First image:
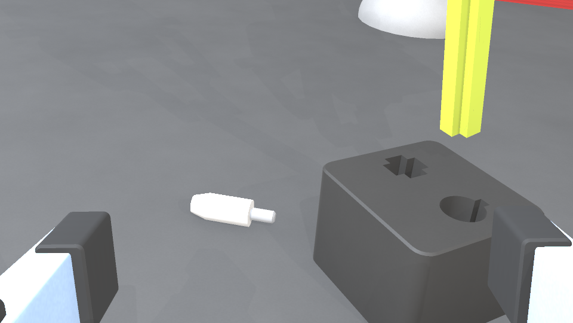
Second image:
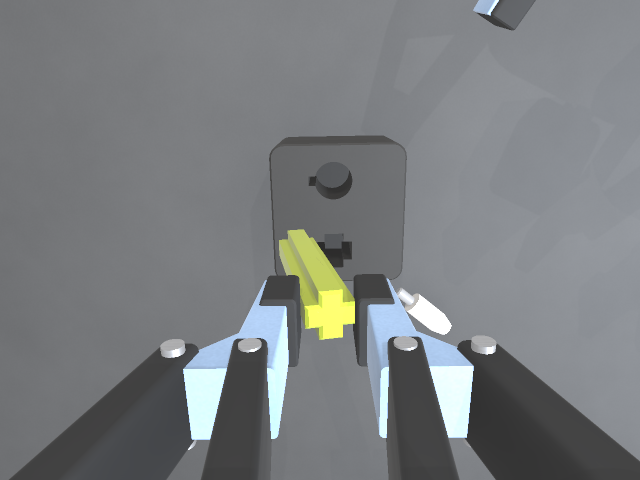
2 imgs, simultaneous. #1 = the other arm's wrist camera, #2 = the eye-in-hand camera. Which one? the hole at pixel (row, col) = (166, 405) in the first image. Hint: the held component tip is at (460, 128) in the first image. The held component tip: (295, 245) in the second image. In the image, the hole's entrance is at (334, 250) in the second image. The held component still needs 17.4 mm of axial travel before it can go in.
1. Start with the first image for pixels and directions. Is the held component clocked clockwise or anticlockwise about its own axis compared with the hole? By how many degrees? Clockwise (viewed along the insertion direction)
0°
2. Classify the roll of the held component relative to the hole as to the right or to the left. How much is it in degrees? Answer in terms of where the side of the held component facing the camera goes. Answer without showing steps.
0°
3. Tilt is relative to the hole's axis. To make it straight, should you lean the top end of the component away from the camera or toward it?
away
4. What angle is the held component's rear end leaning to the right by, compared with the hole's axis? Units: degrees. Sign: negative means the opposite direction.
-7
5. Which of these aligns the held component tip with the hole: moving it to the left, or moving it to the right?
Left
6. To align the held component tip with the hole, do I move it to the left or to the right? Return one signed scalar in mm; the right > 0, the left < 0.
-17.1
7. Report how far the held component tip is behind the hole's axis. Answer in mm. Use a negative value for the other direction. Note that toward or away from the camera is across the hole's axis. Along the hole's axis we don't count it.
5.9
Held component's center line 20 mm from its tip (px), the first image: (464, 81)
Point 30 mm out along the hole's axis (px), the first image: (419, 95)
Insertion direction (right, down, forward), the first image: [-0.07, 0.87, 0.49]
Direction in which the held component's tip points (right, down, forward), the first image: [0.09, 0.80, 0.59]
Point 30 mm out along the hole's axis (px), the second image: (335, 275)
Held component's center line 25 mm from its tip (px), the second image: (305, 265)
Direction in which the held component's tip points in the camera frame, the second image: [-0.19, -0.26, 0.95]
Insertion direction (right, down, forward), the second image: [0.01, -0.29, 0.96]
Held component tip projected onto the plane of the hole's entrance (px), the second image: (298, 234)
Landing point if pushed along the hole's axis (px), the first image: (450, 168)
